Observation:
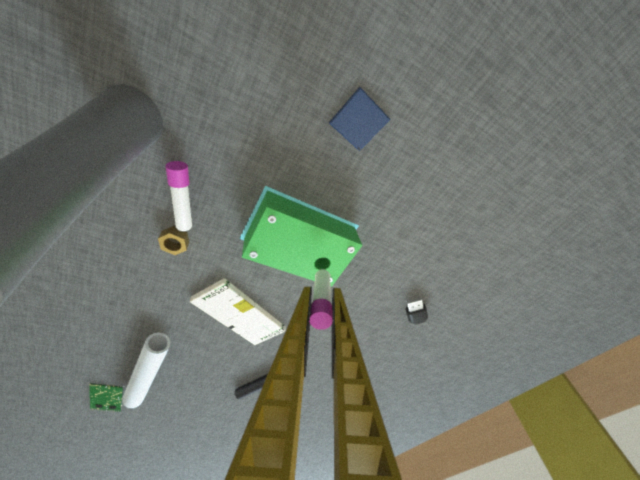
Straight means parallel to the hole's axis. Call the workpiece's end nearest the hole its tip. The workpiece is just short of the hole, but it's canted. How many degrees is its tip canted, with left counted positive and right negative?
-8°

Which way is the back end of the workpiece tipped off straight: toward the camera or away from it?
The back end is tipped toward the camera.

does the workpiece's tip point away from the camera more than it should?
yes

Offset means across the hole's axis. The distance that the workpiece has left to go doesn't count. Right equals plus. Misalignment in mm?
-1.2 mm

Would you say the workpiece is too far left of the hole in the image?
Yes
